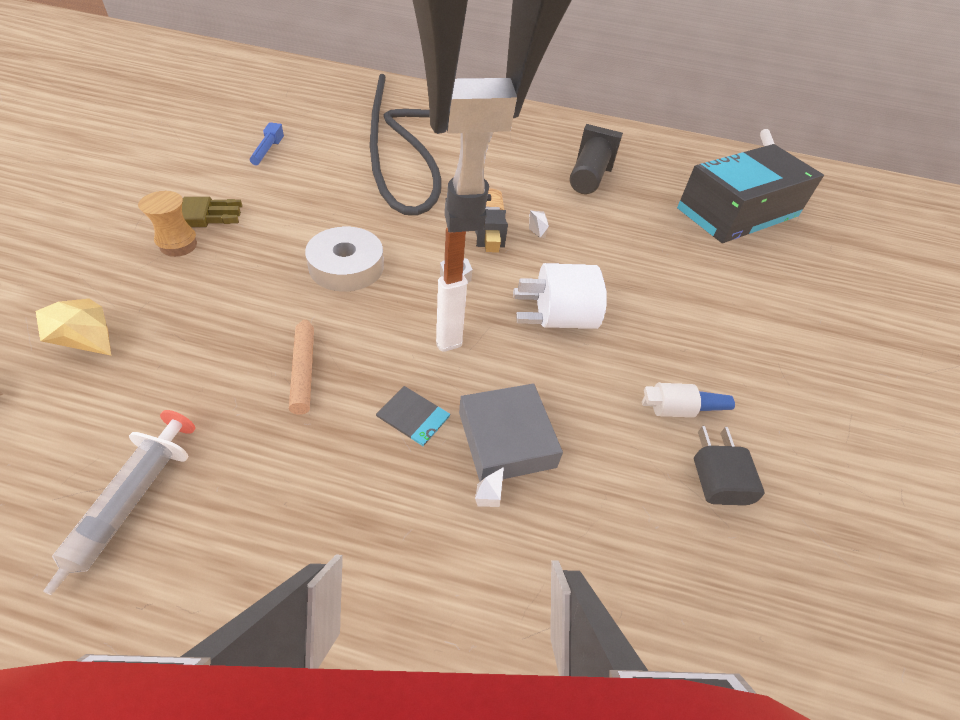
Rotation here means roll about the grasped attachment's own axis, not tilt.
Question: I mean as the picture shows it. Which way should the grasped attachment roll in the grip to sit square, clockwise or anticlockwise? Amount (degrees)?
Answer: Anticlockwise, 13°
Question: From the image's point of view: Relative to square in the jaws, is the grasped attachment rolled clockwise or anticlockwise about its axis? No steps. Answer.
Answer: Clockwise
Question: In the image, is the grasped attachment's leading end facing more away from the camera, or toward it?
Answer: Away
